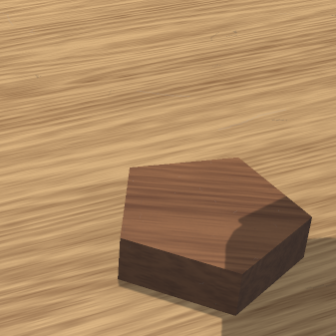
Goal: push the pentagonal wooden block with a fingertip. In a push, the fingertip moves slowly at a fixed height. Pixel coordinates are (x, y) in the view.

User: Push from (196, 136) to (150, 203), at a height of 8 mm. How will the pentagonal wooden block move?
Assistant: It slides, and turns counterclockwise by about 30° (seen from above).
